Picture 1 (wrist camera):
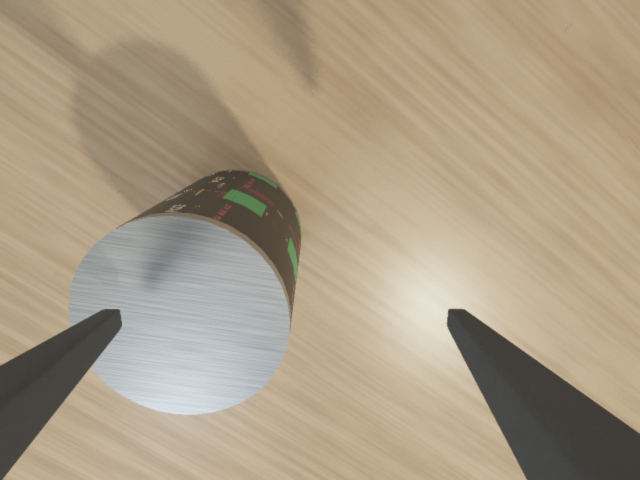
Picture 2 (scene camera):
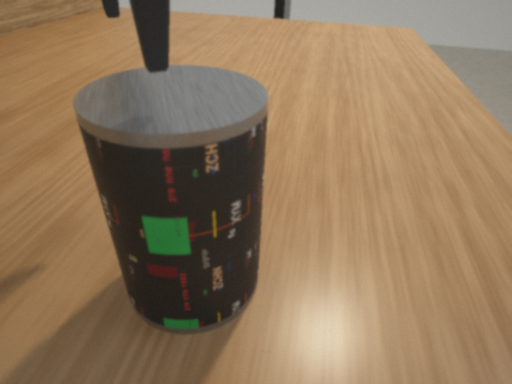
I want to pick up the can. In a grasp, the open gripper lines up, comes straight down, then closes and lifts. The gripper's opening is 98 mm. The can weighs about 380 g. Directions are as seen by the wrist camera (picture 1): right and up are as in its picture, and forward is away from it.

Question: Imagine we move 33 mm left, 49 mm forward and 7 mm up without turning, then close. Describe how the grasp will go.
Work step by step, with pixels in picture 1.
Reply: Open fingertips: (96, 279) and (332, 278)
Their height above the table: 74 mm
Way in: clear.
The fingers overlap it by 36 mm from their tips.
Width at the pads: 73 mm
Once gripped, the pads press on it head-on.
Weight: about 380 g
Center of mass: (217, 265), 2 mm horizontally from the middle of where it's gripped
The pads can hold that.
Answer: It's held firmly, and lifts cleanly.

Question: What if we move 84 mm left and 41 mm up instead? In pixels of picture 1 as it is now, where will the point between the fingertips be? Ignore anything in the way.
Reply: (5, 180)

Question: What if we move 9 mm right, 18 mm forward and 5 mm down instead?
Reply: (315, 321)

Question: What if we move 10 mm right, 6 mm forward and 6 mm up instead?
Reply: (318, 293)
